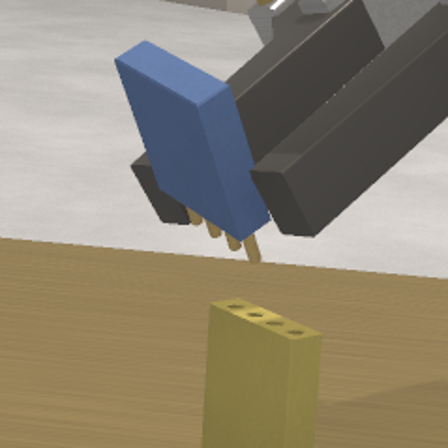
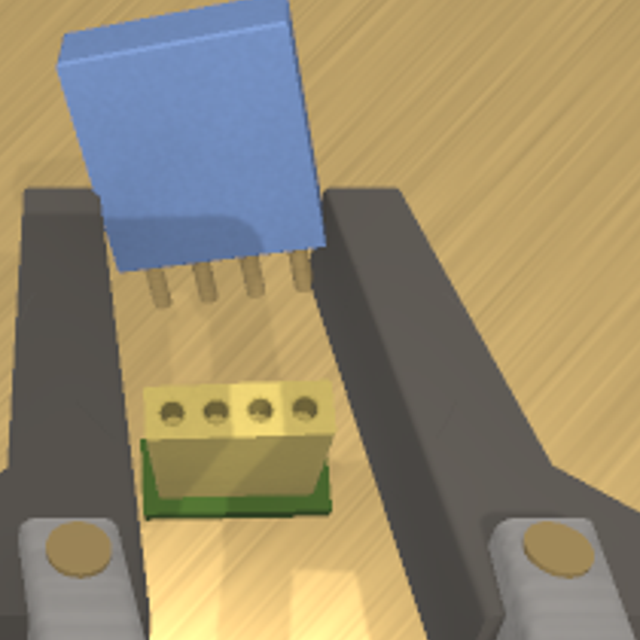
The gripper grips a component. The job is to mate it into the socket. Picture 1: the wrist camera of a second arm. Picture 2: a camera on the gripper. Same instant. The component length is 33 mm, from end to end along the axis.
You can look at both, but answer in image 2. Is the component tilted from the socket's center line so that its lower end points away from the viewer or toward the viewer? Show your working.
Lower end at (232, 295)
30 mm back along its center line: (176, 56)
If it were straight, that would be at (236, 175)
The difference has a component of 140.1 px away from the viewer
At about 9.9 px/mm, that's 140.1 / 9.9 = 14.2 mm
Its top leans asin(14.2 / 30) = 28° that way, so its lower end points toward the viewer
So: Toward
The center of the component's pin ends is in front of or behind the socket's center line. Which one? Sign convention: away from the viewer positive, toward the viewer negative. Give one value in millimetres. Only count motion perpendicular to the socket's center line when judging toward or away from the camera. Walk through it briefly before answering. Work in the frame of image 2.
Image 2: lower end at (232, 295), socket at (238, 410)
Image 1: lower end at (225, 240), socket at (264, 318)
Let g be the gap along the axis, d the offset away from image 2's camera, and s the offset to the right in image 2
s ≈ -1.2 mm
In image 2 it looks 12.3 mm out along the axis: 0.26 g + 0.97 d + 0.02 s = 12.3
In image 1 it looks 11.6 mm out along the axis: 0.96 g - 0.16 d + 0.24 s = 11.6
Solving: g = 13.9 mm, d = 9.0 mm
So: 9.0
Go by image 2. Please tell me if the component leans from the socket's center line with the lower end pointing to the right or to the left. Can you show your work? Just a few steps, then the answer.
Lower end at (232, 295)
30 mm back along its center line: (176, 56)
If it were straight, that would be at (236, 175)
The difference has a component of 69.0 px to the left
At about 11.29 px/mm, that's 69.0 / 11.29 = 6.1 mm
Its top leans asin(6.1 / 30) = 12° that way, so its lower end points to the right
So: Right
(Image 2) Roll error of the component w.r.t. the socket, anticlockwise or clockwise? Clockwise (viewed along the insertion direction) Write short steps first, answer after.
Across its lower end, its midline runs from (155, 304) to (313, 285)
Matched to the socket, that would run from (155, 305) to (312, 283)
So it's rolled about 2° clockwise
So: Clockwise
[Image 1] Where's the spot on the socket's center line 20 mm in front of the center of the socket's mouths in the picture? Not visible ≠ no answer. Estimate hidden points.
(272, 197)
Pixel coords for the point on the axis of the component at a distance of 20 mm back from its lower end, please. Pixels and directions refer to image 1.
(193, 141)
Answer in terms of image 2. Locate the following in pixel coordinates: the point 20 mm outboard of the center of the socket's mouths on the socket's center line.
(241, 359)
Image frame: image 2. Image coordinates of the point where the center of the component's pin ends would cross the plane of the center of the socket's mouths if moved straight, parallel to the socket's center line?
(231, 335)
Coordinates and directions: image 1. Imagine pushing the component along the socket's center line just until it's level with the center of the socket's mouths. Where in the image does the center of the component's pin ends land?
(220, 326)
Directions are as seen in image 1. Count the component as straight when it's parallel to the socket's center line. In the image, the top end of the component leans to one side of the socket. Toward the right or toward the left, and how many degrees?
Toward the left, 17°
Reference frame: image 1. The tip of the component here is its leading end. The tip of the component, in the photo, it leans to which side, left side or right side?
right
